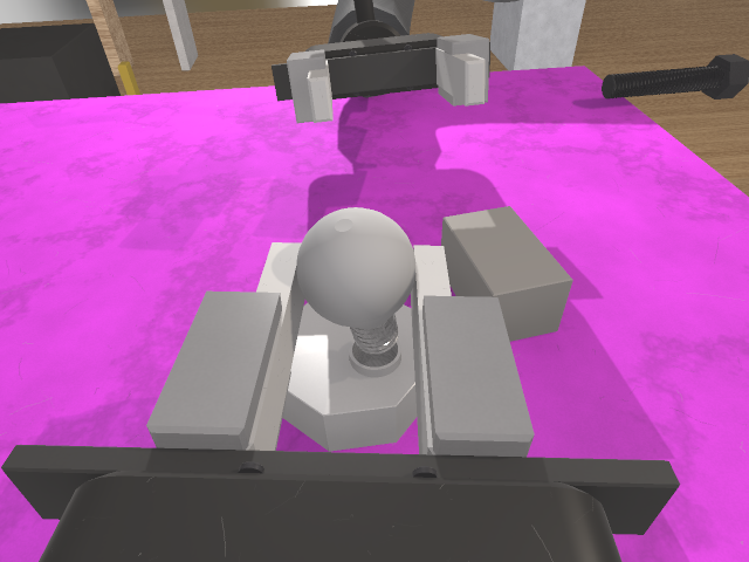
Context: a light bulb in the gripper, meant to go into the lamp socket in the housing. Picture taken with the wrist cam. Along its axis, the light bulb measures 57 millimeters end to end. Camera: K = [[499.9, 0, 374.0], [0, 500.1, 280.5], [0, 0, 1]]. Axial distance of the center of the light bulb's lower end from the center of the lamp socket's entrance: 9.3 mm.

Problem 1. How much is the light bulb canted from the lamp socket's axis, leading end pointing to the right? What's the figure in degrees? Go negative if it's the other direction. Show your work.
Leading end at x=376, y=336
50 mm back along its center line: x=348, y=242
If it were straight, that would be at x=372, y=224
The difference has a component of 23.8 px to the left
At about 3.33 px/mm, that's 23.8 / 3.33 = 7.1 mm
Its tail end leans asin(7.1 / 50) = 8° that way, so its leading end points to the right
=> 8

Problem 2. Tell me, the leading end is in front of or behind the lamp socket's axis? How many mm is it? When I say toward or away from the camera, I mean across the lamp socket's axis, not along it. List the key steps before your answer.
Leading end at x=376, y=336, lamp socket at x=375, y=349
Gap along the axis ≈ 9.3 mm
Pushed straight in, it lands at x=377, y=352
Its miss has a component of 3.6 px toward the viewer
Scale that way ≈ 1.98 px/mm
Offset = 3.6 / 1.98 = 1.8 mm
=> In front, 1.8 mm

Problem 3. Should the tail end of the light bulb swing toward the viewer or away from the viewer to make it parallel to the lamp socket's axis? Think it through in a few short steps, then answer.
Leading end at x=376, y=336
50 mm back along its center line: x=348, y=242
If it were straight, that would be at x=372, y=224
The difference has a component of 14.5 px toward the viewer
At about 1.94 px/mm, that's 14.5 / 1.94 = 7.5 mm
Its tail end leans asin(7.5 / 50) = 9° that way, so its leading end points away from the viewer
=> Away

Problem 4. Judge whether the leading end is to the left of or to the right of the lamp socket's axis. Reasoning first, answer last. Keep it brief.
Leading end at x=376, y=336, lamp socket at x=375, y=349
Gap along the axis ≈ 9.3 mm
Pushed straight in, it lands at x=377, y=352
Its miss has a component of 2.4 px to the right
Scale that way ≈ 2.6 px/mm
Offset = 2.4 / 2.6 = 0.9 mm
=> Right
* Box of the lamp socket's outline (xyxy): [352, 332, 398, 367]
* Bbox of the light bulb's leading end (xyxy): [356, 319, 397, 353]
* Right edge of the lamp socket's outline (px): x=398, y=348
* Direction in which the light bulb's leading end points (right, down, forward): [0.17, 0.63, 0.75]
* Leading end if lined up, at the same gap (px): x=374, y=332
